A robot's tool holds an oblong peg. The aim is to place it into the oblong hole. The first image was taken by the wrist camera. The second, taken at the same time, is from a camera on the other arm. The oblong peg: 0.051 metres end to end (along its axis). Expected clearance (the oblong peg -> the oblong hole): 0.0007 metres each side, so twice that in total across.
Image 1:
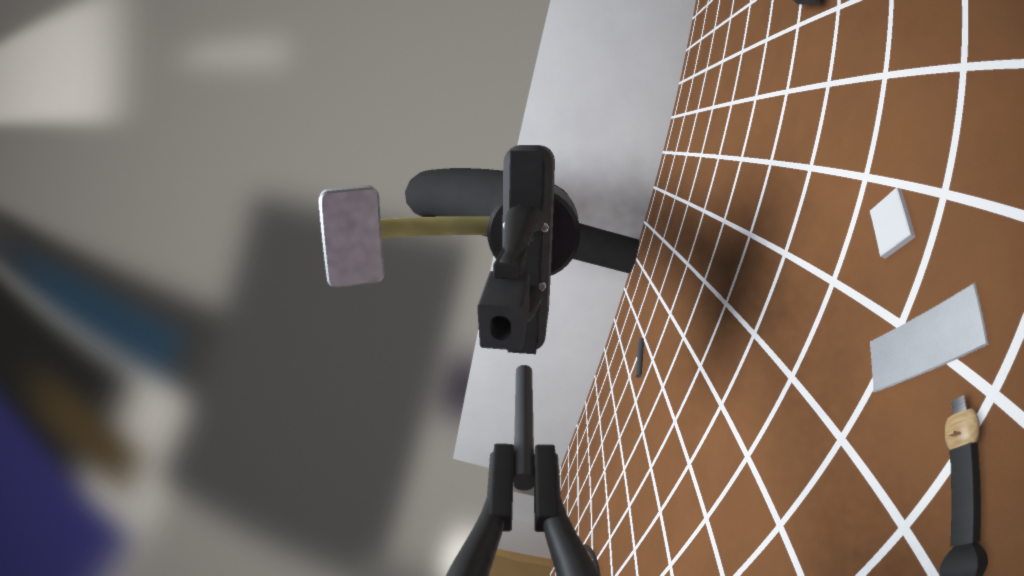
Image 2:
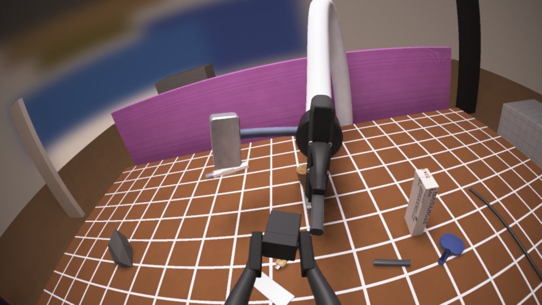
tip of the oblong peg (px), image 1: (524, 374)
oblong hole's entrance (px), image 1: (500, 328)
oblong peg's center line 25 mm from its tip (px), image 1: (524, 421)
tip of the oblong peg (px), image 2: (316, 232)
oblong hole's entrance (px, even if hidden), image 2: (285, 220)
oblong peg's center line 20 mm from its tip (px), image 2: (317, 213)
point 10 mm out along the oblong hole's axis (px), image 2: (288, 209)
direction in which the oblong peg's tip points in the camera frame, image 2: [-0.20, 0.42, -0.89]
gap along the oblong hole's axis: 0.5 mm
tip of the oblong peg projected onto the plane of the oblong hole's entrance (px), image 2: (316, 232)
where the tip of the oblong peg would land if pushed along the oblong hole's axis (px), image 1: (524, 373)
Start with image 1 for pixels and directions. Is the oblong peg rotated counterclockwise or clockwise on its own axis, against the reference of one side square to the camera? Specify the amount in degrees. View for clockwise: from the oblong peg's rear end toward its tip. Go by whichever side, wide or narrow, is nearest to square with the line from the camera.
1° counterclockwise
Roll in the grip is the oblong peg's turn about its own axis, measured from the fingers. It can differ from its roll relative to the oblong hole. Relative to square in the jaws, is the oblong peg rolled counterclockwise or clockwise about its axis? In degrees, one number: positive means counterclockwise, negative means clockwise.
3
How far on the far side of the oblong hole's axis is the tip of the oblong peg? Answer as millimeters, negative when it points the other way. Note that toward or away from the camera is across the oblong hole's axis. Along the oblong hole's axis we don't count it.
19.6
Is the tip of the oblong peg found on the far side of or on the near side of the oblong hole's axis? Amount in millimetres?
19.6 mm to the far side
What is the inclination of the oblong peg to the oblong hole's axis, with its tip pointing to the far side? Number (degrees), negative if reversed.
1
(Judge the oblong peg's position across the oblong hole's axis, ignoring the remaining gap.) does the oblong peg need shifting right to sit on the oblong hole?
no
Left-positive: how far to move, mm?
12.2 mm
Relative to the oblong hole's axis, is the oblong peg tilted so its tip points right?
no
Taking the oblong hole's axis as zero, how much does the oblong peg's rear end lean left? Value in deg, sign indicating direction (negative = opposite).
-6
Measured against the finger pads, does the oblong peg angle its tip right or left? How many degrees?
0°
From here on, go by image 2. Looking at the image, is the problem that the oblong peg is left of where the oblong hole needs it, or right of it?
It's right of it.
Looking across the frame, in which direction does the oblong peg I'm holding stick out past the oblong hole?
To the right.
